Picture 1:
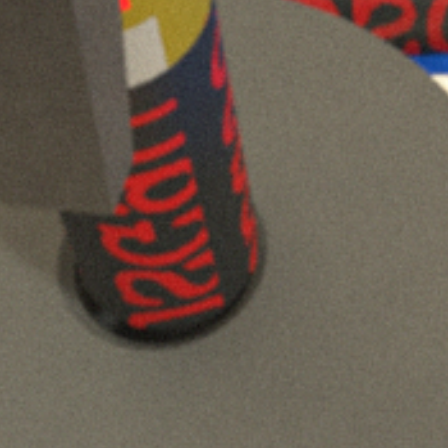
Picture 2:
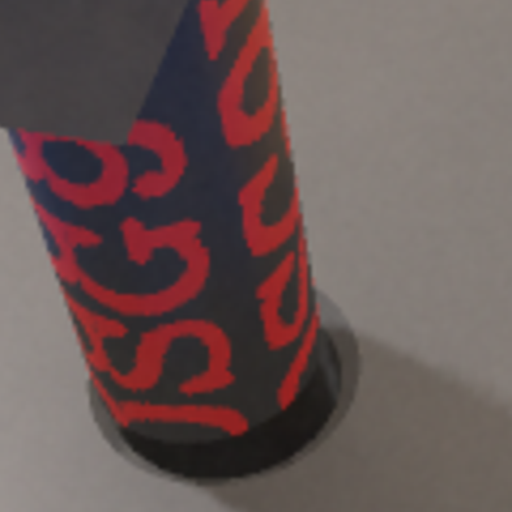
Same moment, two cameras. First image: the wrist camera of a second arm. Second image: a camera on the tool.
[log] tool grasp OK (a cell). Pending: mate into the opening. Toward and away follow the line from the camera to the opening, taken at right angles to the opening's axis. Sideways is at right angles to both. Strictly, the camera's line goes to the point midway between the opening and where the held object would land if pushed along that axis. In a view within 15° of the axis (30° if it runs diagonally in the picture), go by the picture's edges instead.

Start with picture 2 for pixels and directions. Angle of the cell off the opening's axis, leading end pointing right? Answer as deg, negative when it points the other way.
2
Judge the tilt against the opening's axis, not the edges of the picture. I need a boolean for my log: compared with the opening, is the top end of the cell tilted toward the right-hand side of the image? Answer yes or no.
no
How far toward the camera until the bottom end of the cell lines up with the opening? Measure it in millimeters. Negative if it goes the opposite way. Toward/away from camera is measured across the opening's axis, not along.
0.5
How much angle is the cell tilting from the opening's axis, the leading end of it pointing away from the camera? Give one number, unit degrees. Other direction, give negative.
-5
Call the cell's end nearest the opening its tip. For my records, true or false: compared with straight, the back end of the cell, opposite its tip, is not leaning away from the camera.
False
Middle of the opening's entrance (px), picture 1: (162, 255)
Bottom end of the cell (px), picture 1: (168, 246)
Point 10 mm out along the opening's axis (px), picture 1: (147, 211)
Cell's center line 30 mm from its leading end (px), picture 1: (134, 121)
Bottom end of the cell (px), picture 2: (205, 354)
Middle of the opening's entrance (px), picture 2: (221, 372)
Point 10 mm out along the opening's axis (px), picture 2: (209, 304)
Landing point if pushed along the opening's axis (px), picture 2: (208, 370)
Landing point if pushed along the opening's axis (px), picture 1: (172, 257)
